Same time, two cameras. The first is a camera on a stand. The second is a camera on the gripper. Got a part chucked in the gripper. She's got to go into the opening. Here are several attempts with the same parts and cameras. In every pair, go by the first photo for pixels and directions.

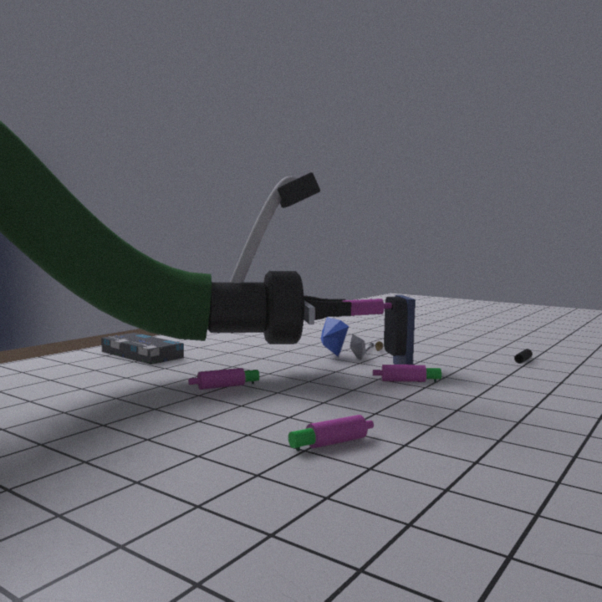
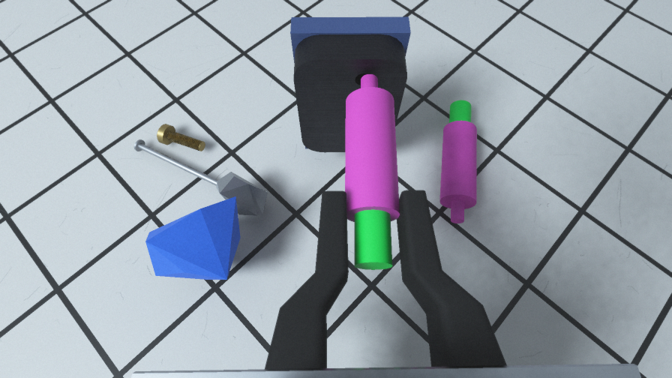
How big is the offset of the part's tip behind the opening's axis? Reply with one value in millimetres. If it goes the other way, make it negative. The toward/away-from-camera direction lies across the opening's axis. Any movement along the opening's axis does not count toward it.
-2
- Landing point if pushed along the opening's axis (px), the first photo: (392, 305)
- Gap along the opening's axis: 2 mm

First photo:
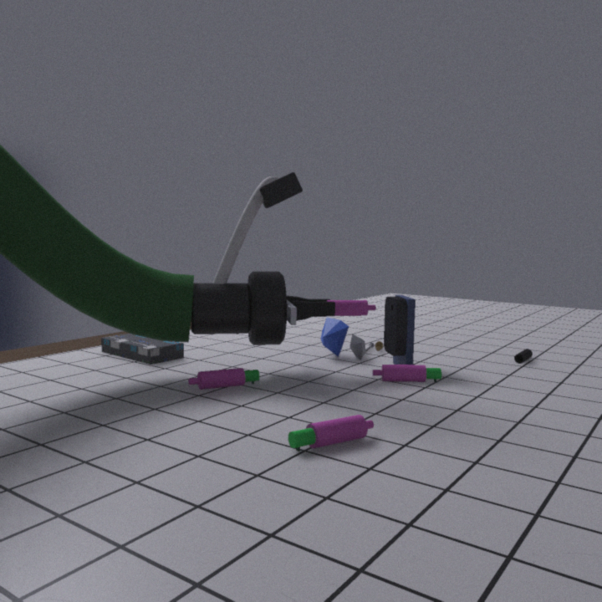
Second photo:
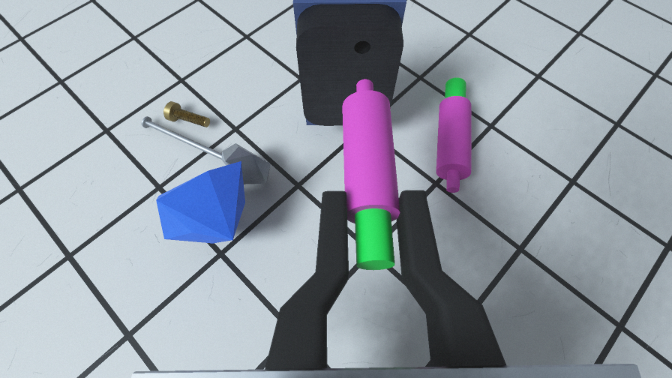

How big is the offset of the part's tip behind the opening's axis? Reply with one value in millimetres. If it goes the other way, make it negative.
0
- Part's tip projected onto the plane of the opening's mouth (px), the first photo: (392, 307)
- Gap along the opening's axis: 20 mm

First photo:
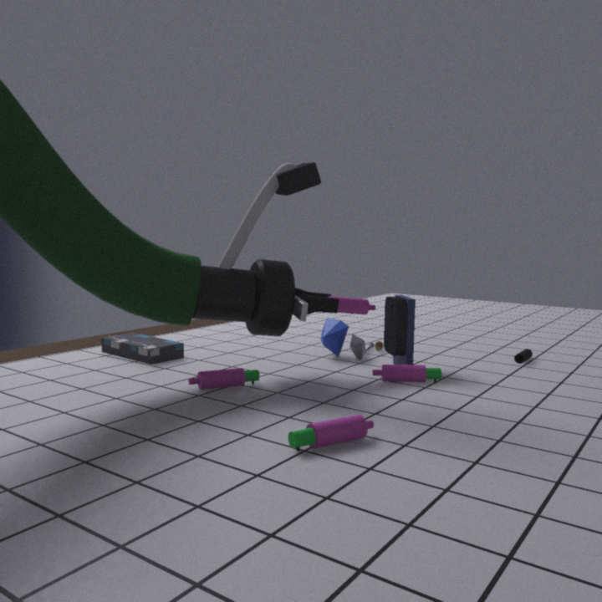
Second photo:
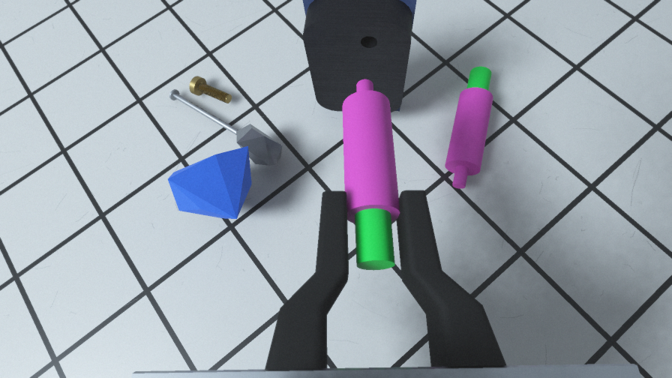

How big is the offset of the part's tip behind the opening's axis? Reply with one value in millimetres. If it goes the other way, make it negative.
0
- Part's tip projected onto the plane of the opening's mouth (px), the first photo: (392, 307)
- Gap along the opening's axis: 21 mm

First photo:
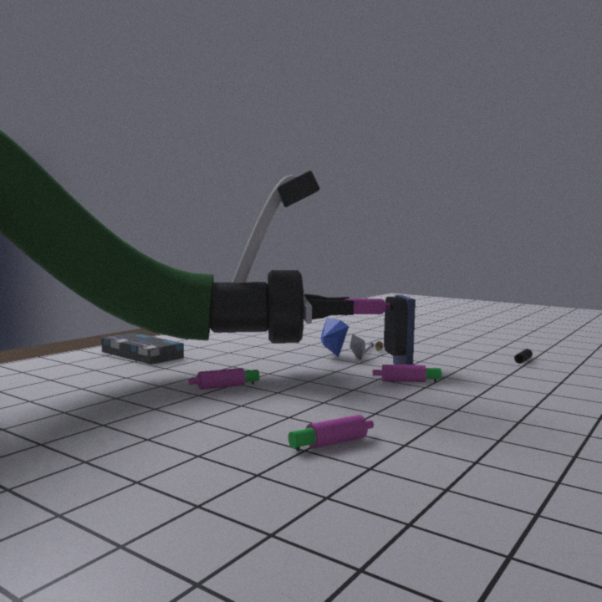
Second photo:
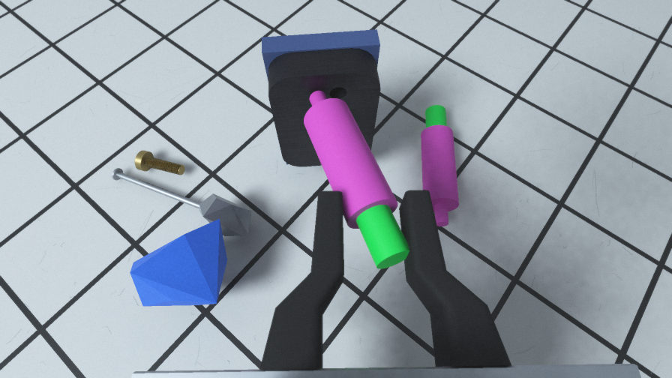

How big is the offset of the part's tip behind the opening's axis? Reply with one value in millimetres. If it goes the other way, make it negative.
8
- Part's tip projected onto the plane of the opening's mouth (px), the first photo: (389, 306)
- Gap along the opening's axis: 1 mm
